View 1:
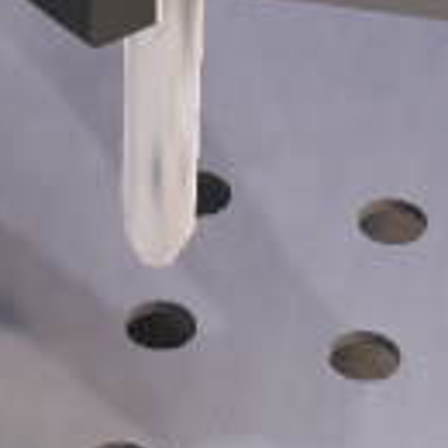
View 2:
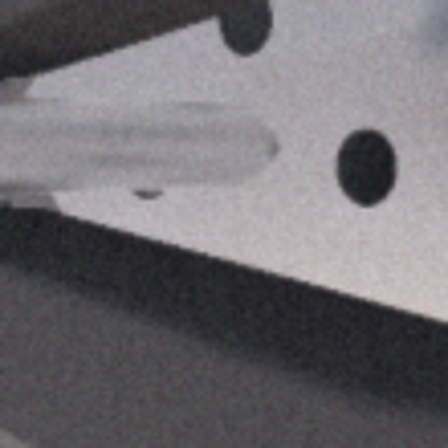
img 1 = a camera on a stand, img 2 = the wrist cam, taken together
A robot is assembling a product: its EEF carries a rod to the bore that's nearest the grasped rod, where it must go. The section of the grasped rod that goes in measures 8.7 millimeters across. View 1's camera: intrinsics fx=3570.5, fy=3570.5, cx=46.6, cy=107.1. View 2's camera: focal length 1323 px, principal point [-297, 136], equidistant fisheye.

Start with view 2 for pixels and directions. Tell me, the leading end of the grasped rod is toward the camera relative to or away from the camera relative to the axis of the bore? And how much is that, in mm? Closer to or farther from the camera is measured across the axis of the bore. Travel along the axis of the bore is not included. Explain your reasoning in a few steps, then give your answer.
View 2: tip at [265, 144], bore at [366, 167]
View 1: tip at [157, 255], bore at [160, 325]
Let g be the gap along the axis, d the offset away from view 2's camera, and s the offset downward in view 2
s ≈ -2.9 mm
In view 2 it looks 10.8 mm out along the axis: 0.58 g + 0.81 d + 0.01 s = 10.8
In view 1 it looks 8.3 mm out along the axis: 0.73 g - 0.54 d + 0.42 s = 8.3
Solving: g = 15.0 mm, d = 2.6 mm
So: Away, 2.6 mm

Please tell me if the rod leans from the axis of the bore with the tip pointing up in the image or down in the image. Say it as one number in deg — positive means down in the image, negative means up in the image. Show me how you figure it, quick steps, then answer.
Tip at [265, 144]
30 mm back along its center line: [55, 145]
If it were straight, that would be at [57, 150]
The difference has a component of 5.3 px up in the image
At about 10.94 px/mm, that's 5.3 / 10.94 = 0.5 mm
Its tail end leans asin(0.5 / 30) = 1° that way, so its tip points down in the image
So: 1
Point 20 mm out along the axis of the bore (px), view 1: [165, 202]
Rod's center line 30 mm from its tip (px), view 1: [162, 62]
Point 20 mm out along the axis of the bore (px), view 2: [255, 173]
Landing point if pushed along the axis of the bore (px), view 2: [346, 142]
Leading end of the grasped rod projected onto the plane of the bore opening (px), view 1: [153, 346]

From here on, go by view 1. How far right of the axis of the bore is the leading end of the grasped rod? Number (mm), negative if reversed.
-0.7

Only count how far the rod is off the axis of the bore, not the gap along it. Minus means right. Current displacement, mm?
0.7 mm
